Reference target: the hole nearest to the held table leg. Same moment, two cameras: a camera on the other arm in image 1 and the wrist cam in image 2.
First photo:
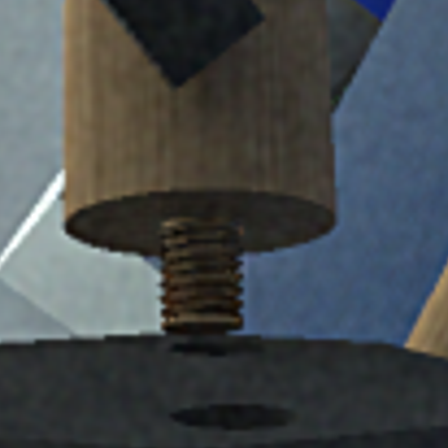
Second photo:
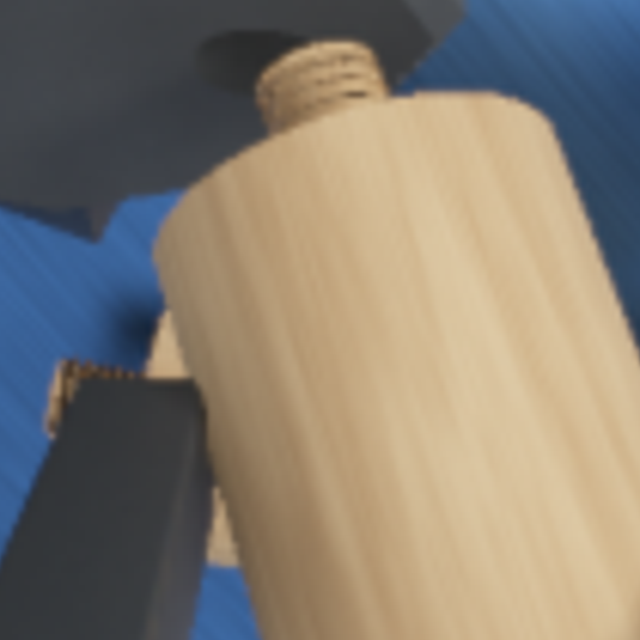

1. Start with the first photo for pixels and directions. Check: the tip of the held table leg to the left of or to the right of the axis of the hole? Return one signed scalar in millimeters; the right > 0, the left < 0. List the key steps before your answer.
Tip at (202, 328), hole at (218, 348)
Gap along the axis ≈ 1.6 mm
Pushed straight in, it lands at (202, 342)
Its miss has a component of 15.6 px to the left
Scale that way ≈ 8.83 px/mm
Offset = 15.6 / 8.83 = 1.8 mm
So: -1.8
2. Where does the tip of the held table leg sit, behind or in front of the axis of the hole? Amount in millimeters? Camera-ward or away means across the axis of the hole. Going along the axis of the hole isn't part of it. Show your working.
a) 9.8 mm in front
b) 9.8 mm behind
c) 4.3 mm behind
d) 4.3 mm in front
The first photo: tip at (202, 328), hole at (218, 348)
The second photo: tip at (314, 73), hole at (261, 64)
Let g be the gap along the axis, d the offset away from the first photo's camera, and s the offset to the right in the first photo
s ≈ -1.8 mm
In the first photo it looks 2.2 mm out along the axis: 0.99 g + 0.15 d = 2.2
In the second photo it looks 4.2 mm across the axis (right is positive): 1.0 d + 0.03 s = 4.2
Solving: g = 1.6 mm, d = 4.3 mm
So: c
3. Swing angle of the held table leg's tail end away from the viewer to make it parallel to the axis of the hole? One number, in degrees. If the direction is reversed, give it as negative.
-18
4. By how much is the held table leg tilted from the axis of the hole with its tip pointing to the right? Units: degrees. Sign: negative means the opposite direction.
1
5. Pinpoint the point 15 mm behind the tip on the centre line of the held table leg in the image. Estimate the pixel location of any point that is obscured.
(199, 202)
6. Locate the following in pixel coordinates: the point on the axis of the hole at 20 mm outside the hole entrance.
(217, 169)
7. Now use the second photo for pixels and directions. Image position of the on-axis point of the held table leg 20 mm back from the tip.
(387, 296)
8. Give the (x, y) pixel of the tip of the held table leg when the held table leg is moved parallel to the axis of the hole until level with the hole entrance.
(315, 56)
